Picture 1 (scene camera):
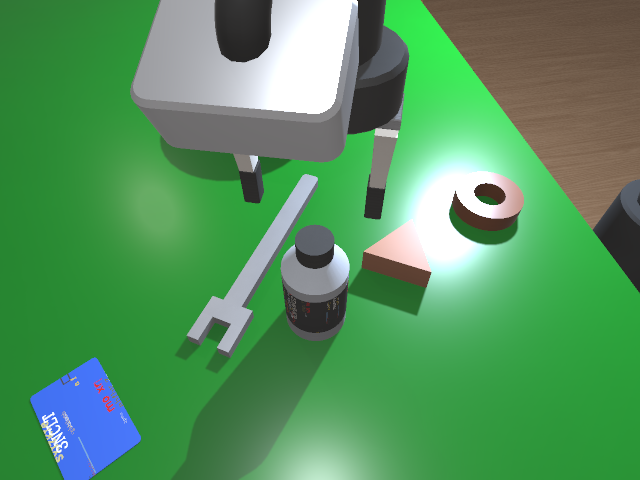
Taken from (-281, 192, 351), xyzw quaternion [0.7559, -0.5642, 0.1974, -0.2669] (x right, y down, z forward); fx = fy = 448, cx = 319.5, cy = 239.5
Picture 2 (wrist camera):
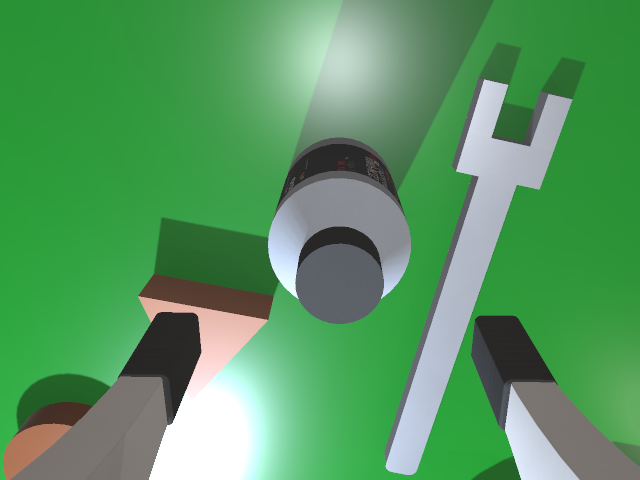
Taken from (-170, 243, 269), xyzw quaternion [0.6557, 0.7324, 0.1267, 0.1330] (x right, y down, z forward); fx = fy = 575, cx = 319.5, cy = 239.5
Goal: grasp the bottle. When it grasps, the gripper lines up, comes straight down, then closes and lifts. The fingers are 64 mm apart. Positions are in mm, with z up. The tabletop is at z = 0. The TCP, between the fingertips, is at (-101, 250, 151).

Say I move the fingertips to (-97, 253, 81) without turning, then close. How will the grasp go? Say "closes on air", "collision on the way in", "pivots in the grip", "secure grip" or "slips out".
secure grip

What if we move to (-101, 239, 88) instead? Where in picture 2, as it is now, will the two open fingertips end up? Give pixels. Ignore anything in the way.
(209, 234) and (398, 236)

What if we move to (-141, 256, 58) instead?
(277, 107) and (454, 107)

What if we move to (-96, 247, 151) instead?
(186, 351) and (454, 355)

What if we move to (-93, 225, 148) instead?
(99, 344) and (360, 347)

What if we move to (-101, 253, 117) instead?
(235, 274) and (455, 276)

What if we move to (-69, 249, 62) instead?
(244, 289) and (404, 290)

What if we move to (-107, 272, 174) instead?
(282, 375) and (613, 380)
